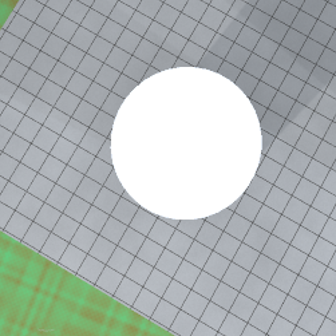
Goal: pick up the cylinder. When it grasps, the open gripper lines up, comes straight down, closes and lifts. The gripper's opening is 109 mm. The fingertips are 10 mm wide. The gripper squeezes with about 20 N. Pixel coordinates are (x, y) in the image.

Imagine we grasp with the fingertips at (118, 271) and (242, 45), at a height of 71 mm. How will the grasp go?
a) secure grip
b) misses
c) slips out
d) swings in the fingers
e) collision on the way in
a
